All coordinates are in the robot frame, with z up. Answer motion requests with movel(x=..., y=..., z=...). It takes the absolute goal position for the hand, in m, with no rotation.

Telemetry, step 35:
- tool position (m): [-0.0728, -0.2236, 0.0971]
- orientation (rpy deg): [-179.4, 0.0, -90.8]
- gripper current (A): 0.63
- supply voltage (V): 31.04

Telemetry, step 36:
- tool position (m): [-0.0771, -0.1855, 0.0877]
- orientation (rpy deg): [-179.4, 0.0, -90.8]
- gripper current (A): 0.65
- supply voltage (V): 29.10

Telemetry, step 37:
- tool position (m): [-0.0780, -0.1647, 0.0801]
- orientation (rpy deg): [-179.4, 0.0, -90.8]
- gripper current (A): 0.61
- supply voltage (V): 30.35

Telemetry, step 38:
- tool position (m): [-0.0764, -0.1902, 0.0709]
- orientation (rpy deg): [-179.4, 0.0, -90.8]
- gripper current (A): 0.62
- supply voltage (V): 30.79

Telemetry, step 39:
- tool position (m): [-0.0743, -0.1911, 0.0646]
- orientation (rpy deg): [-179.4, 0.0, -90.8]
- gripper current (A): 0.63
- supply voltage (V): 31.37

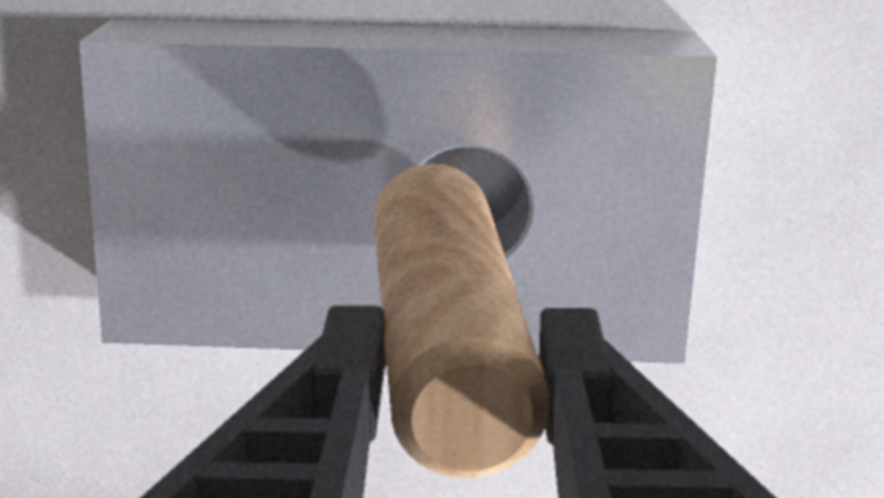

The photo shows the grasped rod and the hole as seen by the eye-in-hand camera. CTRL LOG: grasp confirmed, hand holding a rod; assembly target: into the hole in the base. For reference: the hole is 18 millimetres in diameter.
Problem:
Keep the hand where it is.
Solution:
movel(x=-0.0743, y=-0.1911, z=0.0646)
